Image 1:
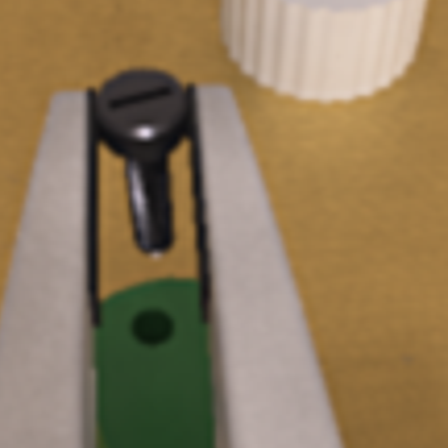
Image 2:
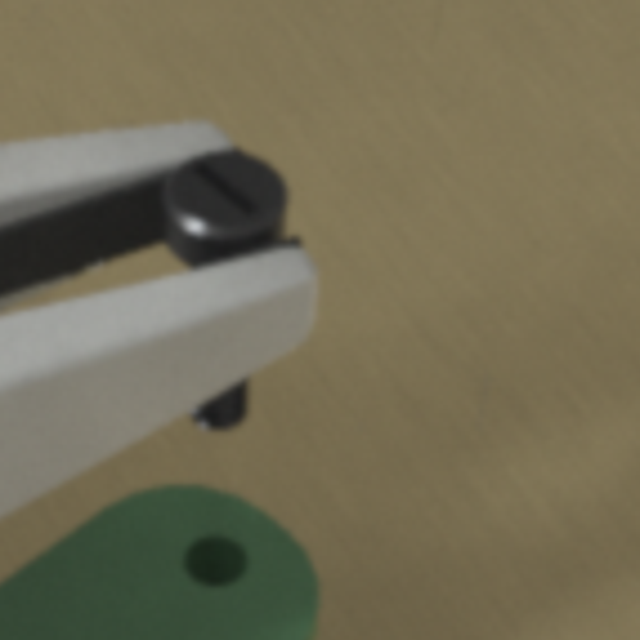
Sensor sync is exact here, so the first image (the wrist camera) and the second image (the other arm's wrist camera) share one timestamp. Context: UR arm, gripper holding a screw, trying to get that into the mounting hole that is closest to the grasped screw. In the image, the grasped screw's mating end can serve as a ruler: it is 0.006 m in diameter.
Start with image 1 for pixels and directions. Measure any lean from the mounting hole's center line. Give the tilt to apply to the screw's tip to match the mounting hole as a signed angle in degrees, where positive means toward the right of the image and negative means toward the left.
-2.3°
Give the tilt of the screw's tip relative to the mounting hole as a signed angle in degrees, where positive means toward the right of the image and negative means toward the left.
+2.3°
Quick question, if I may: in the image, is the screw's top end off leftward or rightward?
It is off 2.3° leftward.
